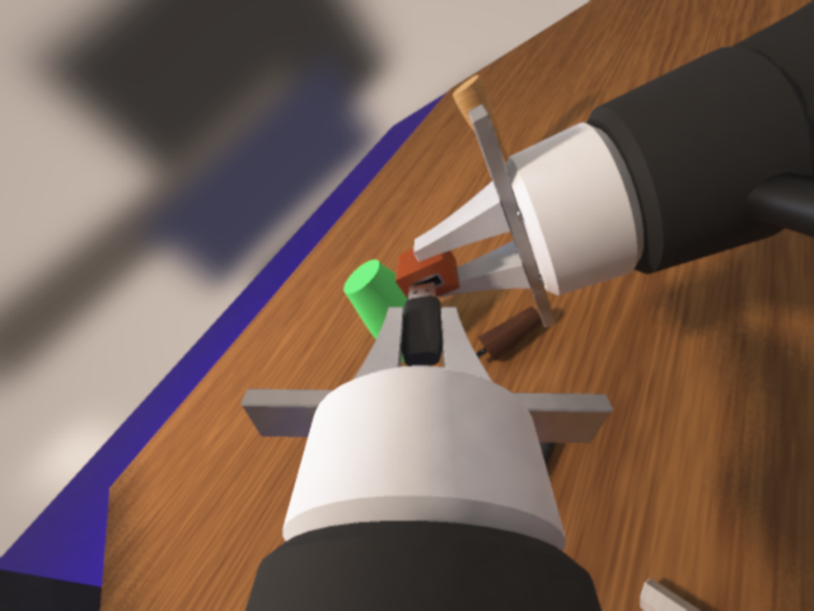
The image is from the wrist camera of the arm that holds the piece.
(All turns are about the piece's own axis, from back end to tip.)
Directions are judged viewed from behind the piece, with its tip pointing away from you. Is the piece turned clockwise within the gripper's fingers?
No
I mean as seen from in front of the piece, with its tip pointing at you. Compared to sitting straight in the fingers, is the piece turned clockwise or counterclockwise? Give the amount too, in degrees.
12 deg clockwise
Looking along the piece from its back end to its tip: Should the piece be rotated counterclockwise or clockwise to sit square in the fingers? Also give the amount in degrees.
12 deg clockwise
